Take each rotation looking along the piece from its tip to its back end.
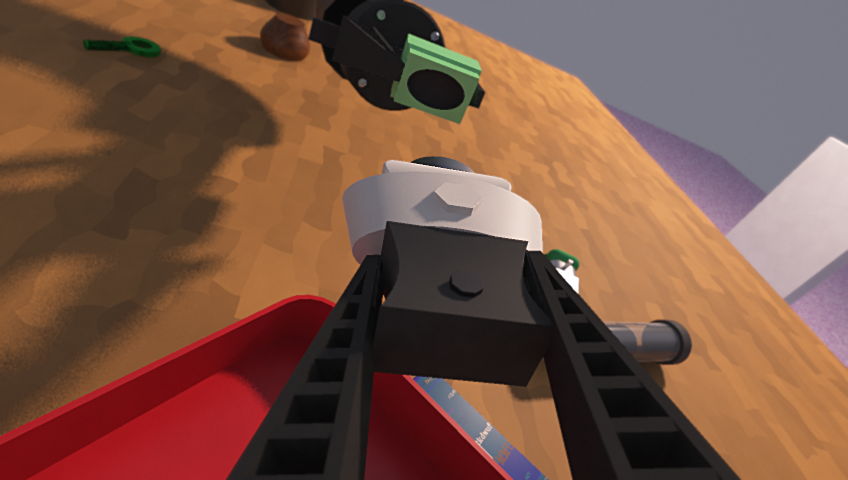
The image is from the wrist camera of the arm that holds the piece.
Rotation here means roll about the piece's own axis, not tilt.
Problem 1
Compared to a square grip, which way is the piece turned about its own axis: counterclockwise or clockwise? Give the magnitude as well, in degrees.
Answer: 13 degrees counterclockwise
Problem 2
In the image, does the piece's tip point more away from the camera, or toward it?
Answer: Away
